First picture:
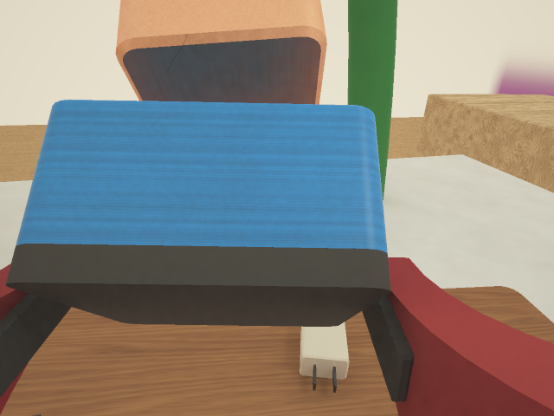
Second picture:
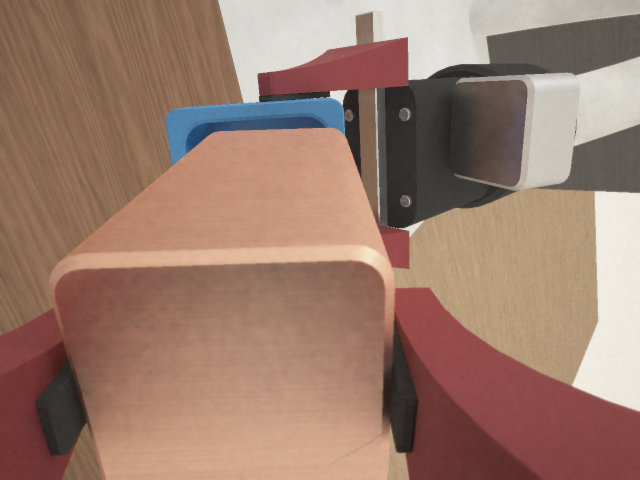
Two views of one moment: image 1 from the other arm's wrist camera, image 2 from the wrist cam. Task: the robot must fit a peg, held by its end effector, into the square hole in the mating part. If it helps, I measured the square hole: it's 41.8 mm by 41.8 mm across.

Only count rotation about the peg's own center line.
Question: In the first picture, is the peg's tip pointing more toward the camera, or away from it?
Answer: Toward

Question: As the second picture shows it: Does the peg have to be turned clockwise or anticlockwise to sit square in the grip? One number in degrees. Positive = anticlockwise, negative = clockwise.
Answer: -2
